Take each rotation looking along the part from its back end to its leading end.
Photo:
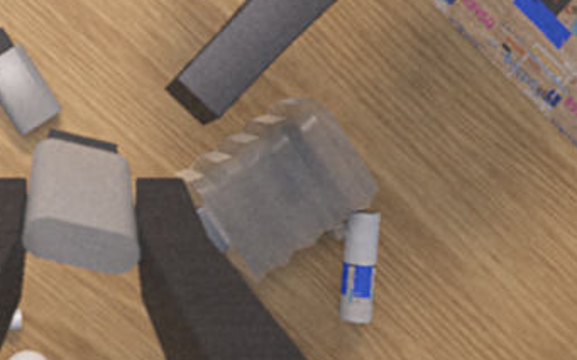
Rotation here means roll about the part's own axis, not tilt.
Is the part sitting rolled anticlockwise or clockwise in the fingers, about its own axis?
Clockwise
